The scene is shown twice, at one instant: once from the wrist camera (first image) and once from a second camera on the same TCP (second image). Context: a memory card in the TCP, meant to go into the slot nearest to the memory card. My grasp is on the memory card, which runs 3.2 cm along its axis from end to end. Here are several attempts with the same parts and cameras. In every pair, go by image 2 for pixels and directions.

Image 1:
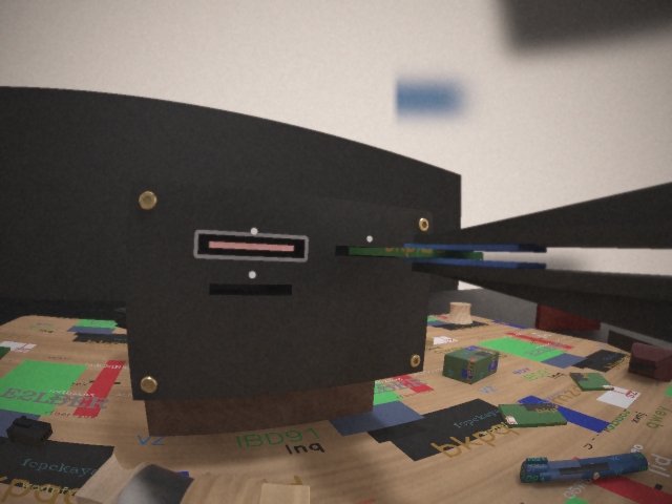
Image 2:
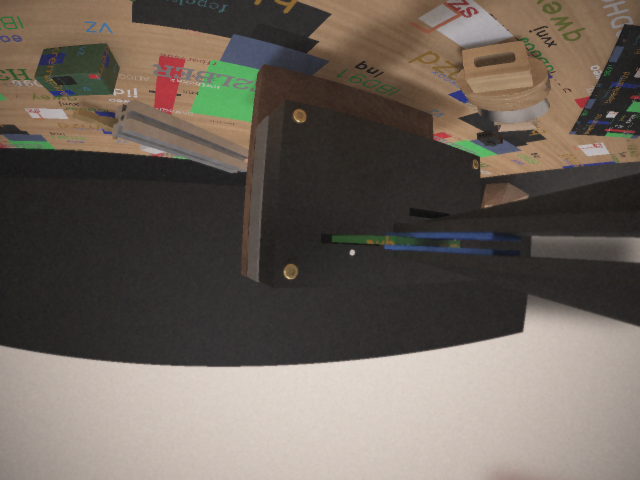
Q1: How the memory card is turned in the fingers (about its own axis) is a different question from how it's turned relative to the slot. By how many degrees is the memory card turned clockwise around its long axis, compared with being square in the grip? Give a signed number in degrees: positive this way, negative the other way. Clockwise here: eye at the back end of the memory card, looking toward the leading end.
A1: 0
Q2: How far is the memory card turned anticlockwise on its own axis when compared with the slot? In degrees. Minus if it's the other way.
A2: 0
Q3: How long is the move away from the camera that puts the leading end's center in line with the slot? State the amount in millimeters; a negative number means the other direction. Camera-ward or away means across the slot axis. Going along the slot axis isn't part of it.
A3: 0
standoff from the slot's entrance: 7 mm

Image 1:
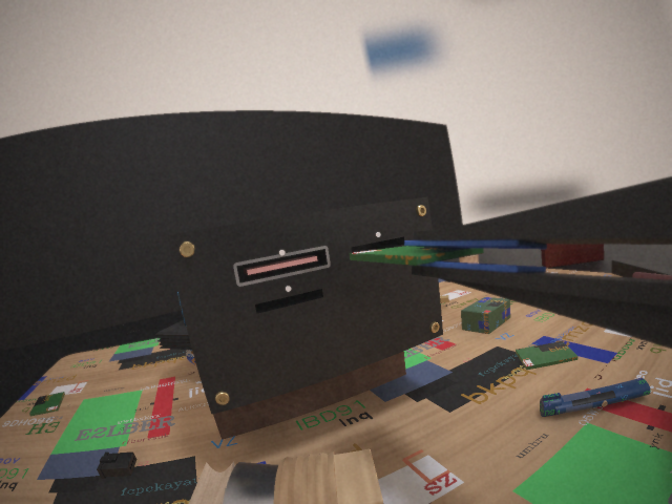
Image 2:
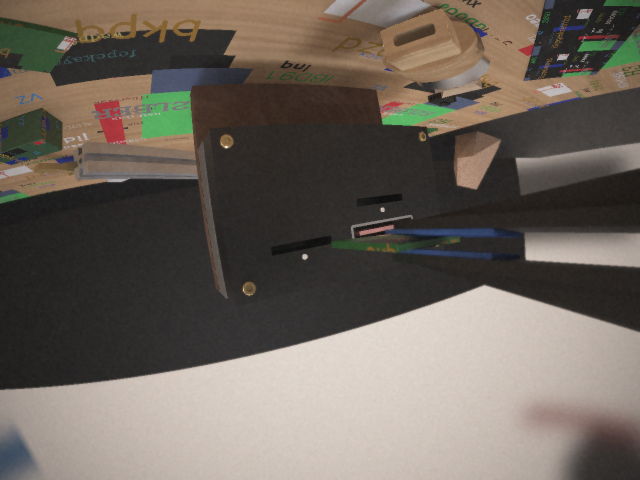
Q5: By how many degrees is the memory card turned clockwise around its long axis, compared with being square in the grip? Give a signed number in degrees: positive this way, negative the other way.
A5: -9
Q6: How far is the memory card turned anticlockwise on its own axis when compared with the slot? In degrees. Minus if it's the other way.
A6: -4
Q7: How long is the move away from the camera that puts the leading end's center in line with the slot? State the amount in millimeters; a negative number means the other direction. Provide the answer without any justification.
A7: -12
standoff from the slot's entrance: 21 mm

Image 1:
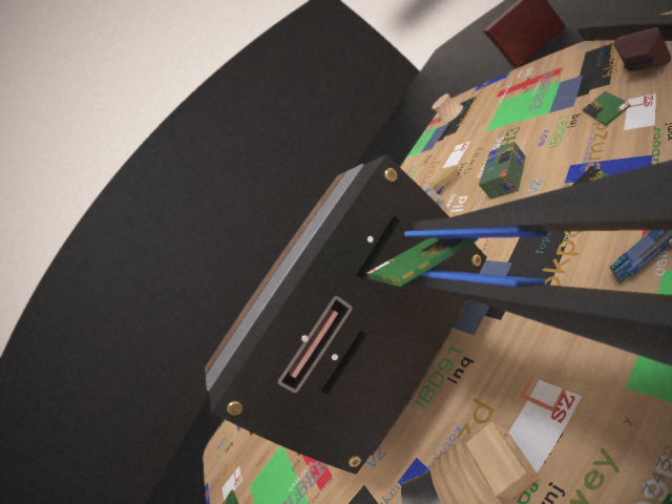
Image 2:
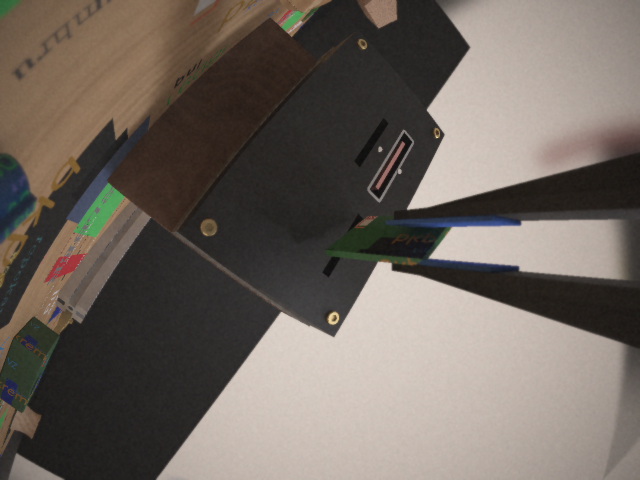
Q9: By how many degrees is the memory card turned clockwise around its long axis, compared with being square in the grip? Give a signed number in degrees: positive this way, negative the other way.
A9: -30
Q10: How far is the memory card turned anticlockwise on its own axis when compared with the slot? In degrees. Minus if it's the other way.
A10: -26
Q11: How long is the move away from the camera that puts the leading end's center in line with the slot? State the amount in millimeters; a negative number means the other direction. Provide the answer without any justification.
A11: 3
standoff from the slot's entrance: 8 mm

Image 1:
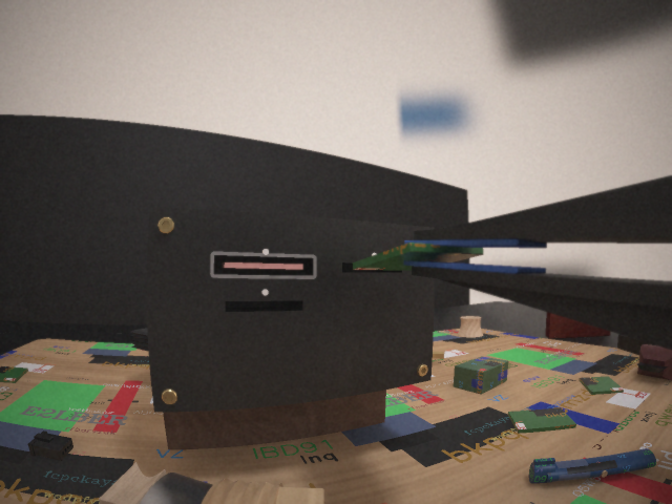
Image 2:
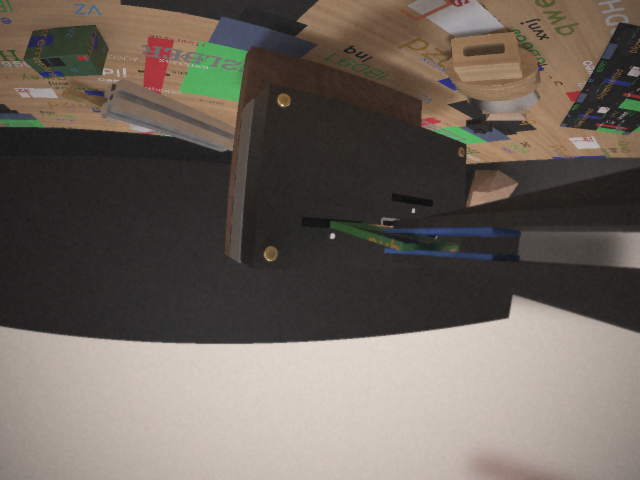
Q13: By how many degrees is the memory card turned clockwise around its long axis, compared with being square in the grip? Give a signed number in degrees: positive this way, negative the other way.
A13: -1
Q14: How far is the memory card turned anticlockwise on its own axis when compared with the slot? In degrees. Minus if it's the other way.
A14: 0
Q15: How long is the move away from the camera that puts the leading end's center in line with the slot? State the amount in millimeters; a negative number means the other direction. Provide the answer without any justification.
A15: -3
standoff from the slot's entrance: 13 mm

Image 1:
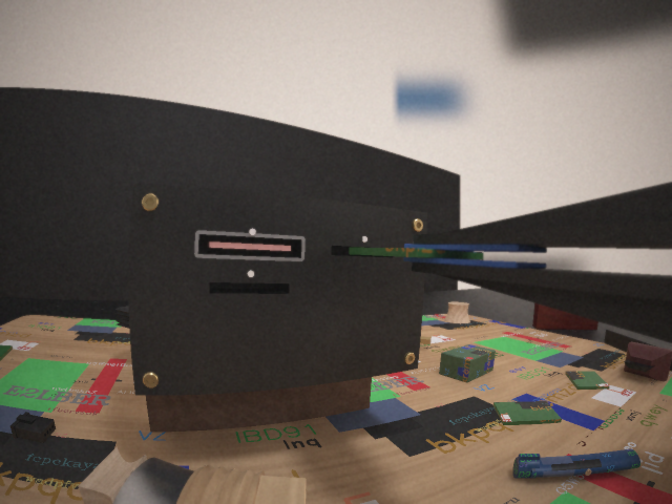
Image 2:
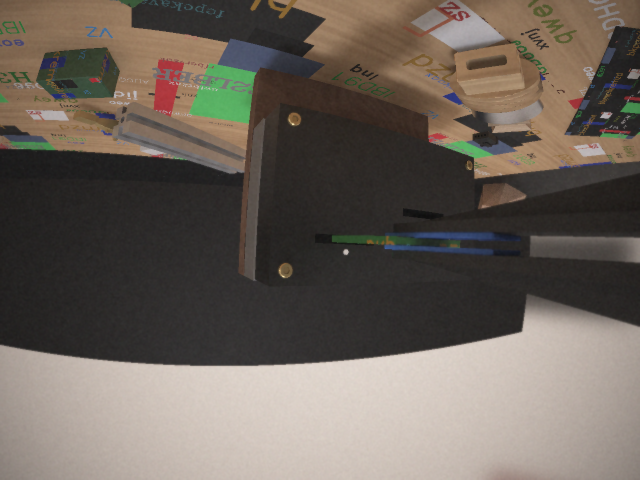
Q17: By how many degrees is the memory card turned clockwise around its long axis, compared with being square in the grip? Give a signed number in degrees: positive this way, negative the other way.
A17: 0
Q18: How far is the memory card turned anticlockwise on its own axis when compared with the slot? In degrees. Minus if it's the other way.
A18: 0
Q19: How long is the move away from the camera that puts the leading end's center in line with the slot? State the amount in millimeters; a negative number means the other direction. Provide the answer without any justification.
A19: 0
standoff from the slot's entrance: 11 mm

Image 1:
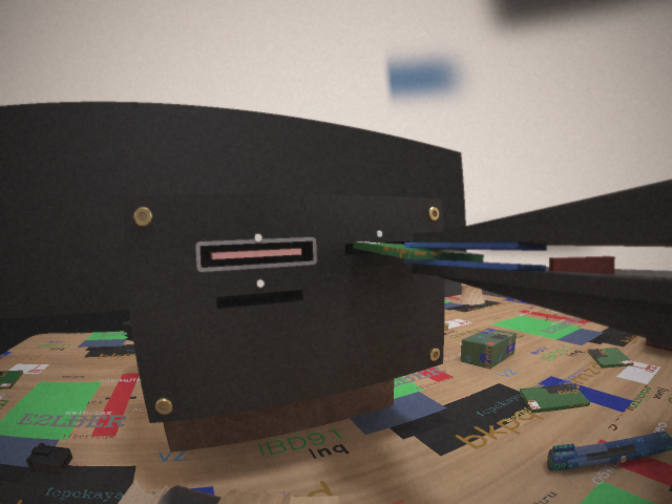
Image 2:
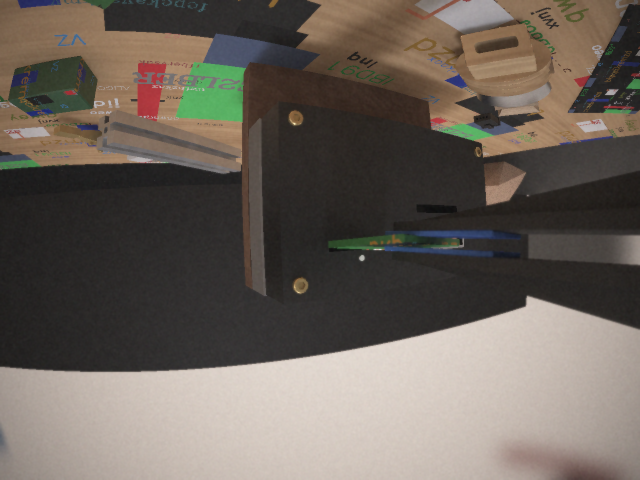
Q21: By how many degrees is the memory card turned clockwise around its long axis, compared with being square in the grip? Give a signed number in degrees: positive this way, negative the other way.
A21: 0
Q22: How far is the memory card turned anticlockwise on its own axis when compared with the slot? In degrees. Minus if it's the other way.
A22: -5
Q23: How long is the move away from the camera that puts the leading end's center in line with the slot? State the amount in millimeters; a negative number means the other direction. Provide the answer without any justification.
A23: 2
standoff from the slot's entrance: 1 mm
